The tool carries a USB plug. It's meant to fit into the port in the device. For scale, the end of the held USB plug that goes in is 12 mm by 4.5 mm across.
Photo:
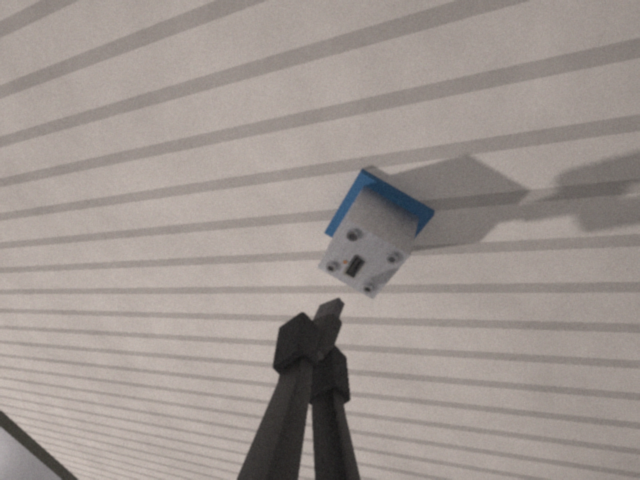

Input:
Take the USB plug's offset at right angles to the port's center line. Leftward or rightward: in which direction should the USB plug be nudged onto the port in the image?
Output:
Rightward
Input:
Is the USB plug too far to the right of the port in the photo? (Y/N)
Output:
N
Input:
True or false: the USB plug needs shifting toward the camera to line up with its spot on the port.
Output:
True
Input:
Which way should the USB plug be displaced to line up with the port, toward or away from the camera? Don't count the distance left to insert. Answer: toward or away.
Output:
toward
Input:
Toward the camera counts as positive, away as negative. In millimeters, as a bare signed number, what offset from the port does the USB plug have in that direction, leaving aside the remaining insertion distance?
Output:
-11.9
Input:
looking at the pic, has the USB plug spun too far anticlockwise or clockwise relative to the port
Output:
clockwise
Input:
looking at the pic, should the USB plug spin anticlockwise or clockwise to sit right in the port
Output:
anticlockwise
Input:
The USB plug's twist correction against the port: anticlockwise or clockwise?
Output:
The twist correction is anticlockwise.
